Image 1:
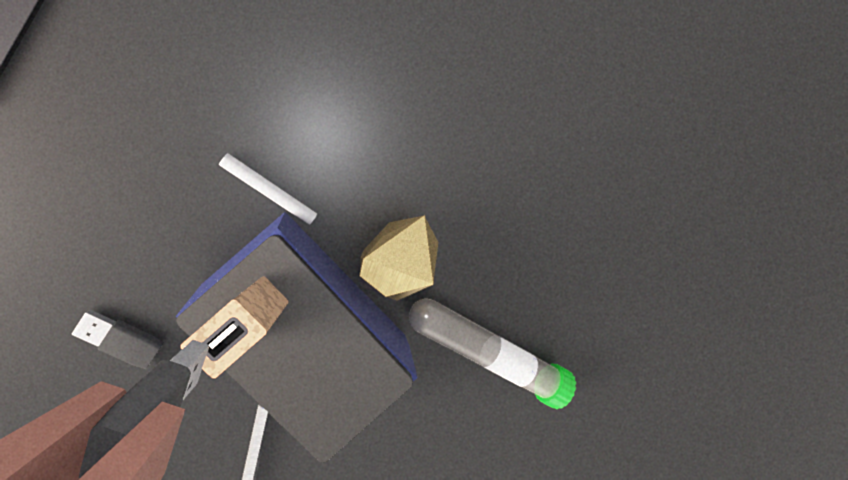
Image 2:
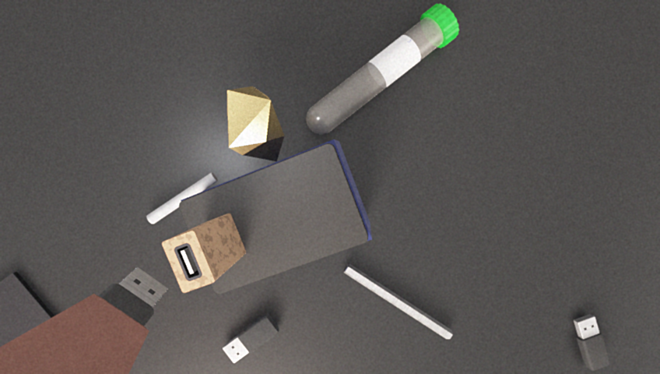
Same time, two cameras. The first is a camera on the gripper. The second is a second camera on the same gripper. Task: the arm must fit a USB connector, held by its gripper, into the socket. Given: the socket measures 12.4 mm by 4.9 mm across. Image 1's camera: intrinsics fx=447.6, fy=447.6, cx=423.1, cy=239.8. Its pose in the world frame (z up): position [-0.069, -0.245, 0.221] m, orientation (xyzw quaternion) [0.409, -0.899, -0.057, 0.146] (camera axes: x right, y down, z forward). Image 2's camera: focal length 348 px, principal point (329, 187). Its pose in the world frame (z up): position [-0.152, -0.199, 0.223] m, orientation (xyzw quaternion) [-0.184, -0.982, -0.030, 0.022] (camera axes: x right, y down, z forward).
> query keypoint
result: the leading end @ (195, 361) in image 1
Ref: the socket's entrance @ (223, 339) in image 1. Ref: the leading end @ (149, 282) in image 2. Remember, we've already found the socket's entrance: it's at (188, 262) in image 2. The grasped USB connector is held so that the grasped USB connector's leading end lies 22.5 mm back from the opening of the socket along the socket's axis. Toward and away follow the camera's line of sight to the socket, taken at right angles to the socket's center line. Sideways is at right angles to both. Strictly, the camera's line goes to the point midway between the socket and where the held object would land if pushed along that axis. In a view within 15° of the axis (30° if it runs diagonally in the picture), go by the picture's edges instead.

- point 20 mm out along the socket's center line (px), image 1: (199, 364)
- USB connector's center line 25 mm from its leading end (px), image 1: (134, 425)
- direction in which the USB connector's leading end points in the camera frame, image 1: [-0.01, -0.25, 0.97]
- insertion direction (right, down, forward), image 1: [-0.12, -0.11, 0.99]
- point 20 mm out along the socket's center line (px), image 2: (158, 281)
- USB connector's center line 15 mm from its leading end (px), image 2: (123, 309)
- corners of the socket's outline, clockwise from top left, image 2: (176, 249), (187, 245), (199, 274), (188, 278)
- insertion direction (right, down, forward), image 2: [0.09, -0.11, 0.99]
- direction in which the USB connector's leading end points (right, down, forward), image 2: [-0.01, -0.25, 0.97]
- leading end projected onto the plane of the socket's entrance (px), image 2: (184, 260)
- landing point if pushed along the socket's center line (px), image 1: (223, 333)
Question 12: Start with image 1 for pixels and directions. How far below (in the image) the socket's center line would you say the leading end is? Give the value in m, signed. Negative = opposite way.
-0.002
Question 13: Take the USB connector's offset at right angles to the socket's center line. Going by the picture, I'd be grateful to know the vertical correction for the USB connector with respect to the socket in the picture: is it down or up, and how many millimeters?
Down, 2 mm
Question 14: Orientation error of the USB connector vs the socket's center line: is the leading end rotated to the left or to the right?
right
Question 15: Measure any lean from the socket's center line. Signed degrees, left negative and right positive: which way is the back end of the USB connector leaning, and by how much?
-6°
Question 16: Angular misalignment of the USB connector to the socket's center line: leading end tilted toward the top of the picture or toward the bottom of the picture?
up
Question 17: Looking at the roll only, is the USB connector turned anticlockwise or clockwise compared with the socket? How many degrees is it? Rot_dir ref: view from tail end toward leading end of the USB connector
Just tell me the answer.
anticlockwise, 27°
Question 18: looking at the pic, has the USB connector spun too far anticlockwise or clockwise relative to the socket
anticlockwise
